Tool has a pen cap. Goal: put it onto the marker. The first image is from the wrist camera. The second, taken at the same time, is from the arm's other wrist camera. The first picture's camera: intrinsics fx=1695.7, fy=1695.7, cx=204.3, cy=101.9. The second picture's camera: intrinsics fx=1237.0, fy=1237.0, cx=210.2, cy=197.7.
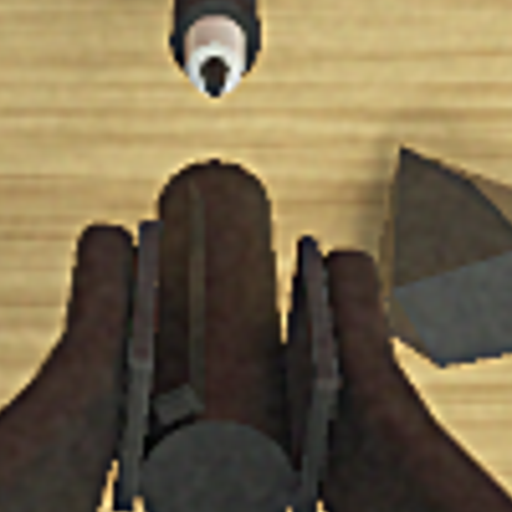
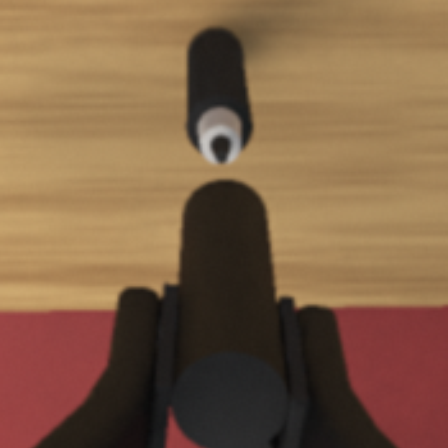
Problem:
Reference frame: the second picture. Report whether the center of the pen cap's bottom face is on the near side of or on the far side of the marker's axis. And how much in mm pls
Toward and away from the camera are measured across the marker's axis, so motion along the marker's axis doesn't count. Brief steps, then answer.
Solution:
The second picture: leading end at (224, 218), marker at (221, 157)
The first picture: leading end at (213, 211), marker at (214, 88)
Let g be the gap along the axis, d the offset away from the second picture's camera, and s the offset to the right in the second picture
s ≈ -0.1 mm
In the second picture it looks 8.2 mm out along the axis: 0.33 g + 0.95 d = 8.2
In the first picture it looks 12.3 mm out along the axis: 0.37 g - 0.93 d + 0.07 s = 12.3
Solving: g = 29.3 mm, d = -1.6 mm
Answer: Near side, 1.6 mm
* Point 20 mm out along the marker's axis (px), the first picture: (212, 158)
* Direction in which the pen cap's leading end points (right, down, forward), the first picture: [0.00, -0.37, 0.93]
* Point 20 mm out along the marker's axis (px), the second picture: (224, 202)
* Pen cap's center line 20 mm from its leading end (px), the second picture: (226, 282)
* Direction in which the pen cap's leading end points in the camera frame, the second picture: [0.00, -0.37, 0.93]
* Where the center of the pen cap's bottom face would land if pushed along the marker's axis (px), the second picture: (220, 148)
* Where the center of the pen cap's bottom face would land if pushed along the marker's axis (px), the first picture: (215, 100)
